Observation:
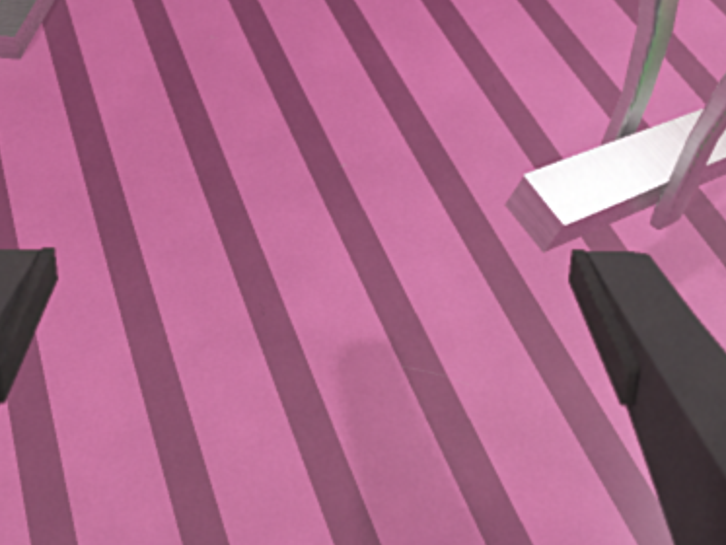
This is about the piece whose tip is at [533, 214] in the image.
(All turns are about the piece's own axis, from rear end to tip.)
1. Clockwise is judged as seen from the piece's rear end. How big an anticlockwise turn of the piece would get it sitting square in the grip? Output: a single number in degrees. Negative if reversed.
-14
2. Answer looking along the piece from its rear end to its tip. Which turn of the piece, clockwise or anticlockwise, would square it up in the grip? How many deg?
Clockwise, 14°
